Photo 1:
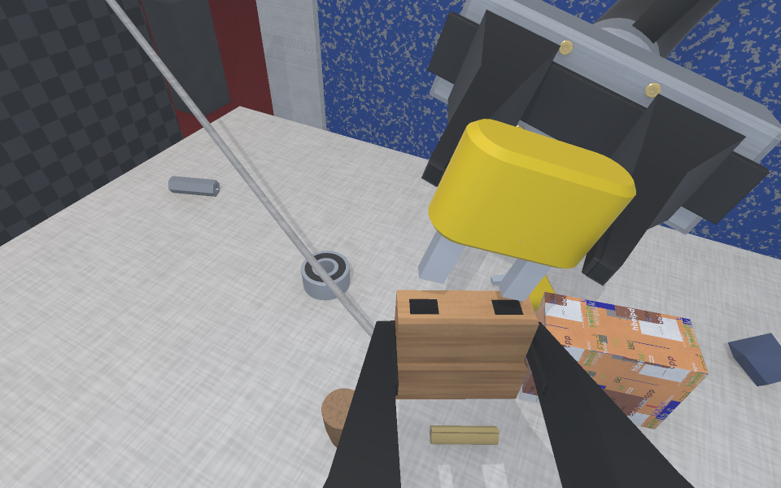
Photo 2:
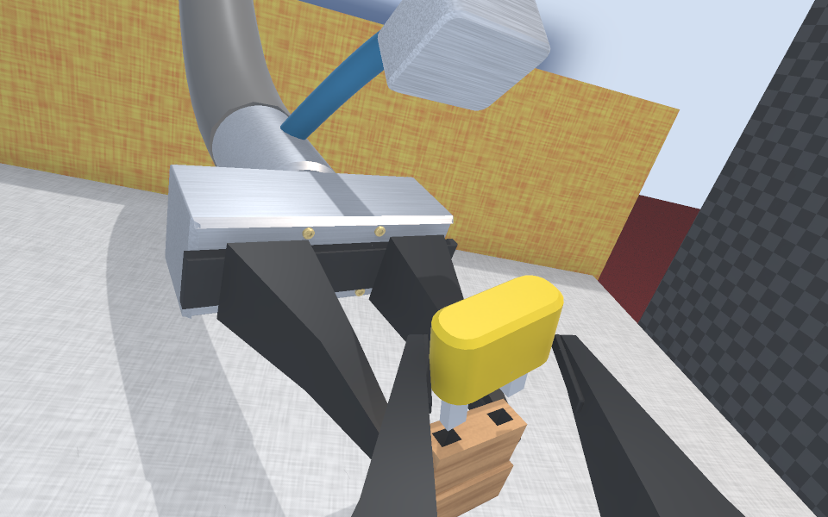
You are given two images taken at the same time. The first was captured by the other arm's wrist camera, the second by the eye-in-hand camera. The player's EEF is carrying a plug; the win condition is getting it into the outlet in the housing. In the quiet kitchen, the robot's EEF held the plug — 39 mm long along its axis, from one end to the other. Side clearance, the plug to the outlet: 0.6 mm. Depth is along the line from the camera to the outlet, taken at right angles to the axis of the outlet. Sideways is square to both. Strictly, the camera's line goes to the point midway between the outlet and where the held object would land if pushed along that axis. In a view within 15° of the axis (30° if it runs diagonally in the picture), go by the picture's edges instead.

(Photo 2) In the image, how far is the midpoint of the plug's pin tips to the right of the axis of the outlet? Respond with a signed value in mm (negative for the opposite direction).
-0.3

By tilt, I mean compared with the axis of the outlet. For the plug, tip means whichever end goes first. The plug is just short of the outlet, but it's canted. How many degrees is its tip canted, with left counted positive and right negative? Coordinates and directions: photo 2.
-8°

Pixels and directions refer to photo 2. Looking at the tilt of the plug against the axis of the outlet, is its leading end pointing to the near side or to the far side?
Far side

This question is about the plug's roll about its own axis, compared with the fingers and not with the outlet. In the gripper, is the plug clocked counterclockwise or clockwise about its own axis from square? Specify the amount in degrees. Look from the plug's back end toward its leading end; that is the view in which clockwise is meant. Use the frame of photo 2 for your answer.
Counterclockwise, 31°

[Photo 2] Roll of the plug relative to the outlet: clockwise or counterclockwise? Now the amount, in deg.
0°
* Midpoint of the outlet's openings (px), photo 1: (465,306)
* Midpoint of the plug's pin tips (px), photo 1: (471,285)
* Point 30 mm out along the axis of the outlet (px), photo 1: (486,216)
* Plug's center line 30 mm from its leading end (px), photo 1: (533,190)
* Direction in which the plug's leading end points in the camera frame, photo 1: [-0.31, 0.72, 0.62]
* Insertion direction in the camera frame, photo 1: [-0.04, 0.75, 0.66]
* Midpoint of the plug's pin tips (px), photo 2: (482,405)
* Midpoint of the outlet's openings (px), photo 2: (474,426)
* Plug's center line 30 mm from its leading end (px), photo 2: (496,331)
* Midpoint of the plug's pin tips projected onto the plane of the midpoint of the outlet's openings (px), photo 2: (474,425)
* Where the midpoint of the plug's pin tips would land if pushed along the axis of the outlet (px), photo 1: (465,307)
